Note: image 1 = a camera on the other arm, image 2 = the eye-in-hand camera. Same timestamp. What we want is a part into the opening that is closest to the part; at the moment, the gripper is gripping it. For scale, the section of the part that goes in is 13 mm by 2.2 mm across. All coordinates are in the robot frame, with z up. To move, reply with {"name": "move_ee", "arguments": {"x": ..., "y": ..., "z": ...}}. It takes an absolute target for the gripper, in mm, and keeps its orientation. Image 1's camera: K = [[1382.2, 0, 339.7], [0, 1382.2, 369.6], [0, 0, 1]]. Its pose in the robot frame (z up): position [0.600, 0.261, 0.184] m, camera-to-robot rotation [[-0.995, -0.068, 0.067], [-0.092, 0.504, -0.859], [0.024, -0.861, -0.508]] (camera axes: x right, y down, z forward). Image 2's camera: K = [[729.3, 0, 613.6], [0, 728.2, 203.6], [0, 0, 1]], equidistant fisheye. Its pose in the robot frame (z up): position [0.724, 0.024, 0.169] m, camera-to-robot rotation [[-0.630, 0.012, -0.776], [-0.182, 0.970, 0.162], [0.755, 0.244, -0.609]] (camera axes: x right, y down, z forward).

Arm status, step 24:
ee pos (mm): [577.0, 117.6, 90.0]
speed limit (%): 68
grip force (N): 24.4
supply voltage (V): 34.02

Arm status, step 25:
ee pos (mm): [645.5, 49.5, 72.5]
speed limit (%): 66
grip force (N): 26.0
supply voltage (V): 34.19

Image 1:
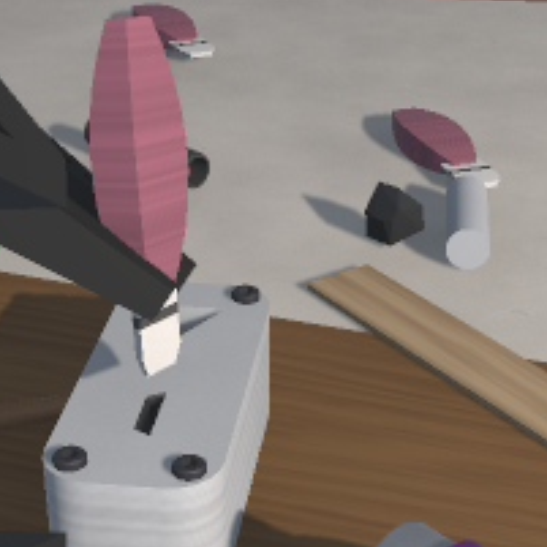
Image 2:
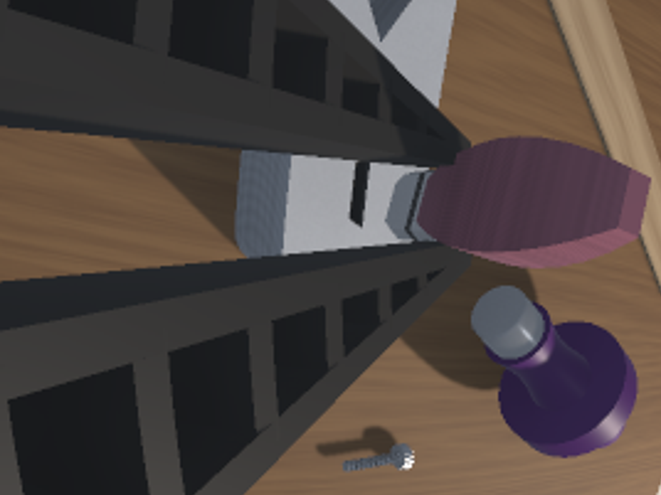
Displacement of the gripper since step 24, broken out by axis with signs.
[68.5, -68.1, -17.5]

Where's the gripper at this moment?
[645.5, 49.5, 72.5]

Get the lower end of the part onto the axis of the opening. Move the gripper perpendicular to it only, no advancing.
{"name": "move_ee", "arguments": {"x": 647.6, "y": 49.5, "z": 72.5}}

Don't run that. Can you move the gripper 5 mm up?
{"name": "move_ee", "arguments": {"x": 645.5, "y": 49.5, "z": 77.5}}
